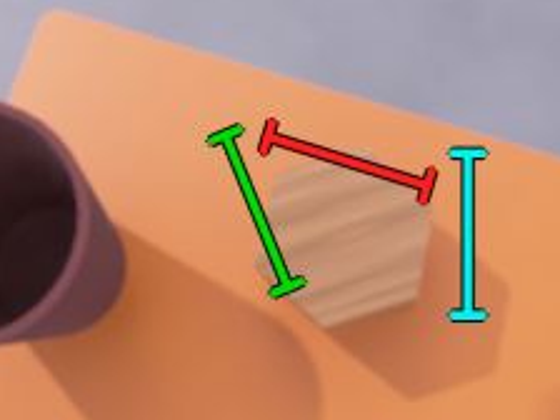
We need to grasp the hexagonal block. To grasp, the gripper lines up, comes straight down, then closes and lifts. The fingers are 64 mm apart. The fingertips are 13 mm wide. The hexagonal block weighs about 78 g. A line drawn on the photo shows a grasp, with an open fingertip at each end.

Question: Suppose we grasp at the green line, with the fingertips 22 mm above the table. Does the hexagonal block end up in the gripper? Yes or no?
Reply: No
